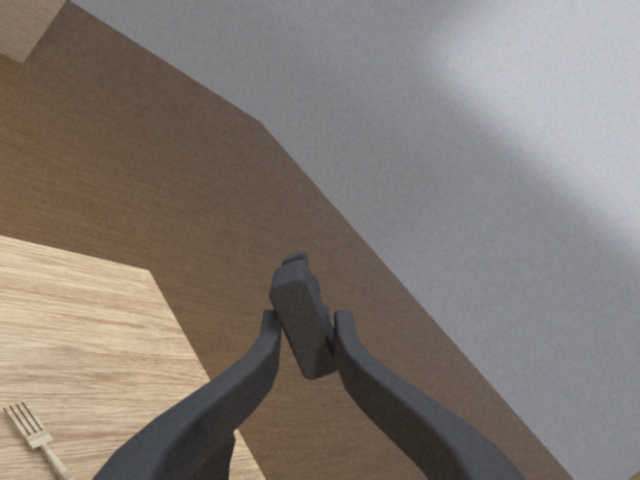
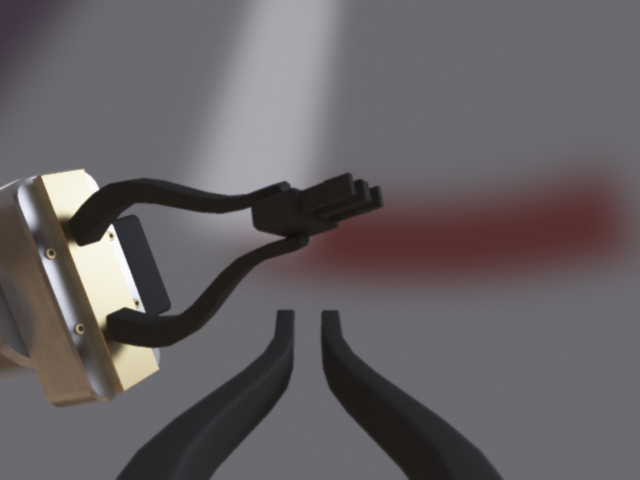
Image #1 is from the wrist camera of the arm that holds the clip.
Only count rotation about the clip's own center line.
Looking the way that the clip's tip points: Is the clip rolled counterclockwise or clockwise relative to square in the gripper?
counterclockwise
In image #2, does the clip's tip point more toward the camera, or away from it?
toward
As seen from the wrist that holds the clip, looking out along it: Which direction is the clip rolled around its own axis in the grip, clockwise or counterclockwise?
counterclockwise
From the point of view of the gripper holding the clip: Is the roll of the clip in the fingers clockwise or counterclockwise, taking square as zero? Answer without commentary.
counterclockwise
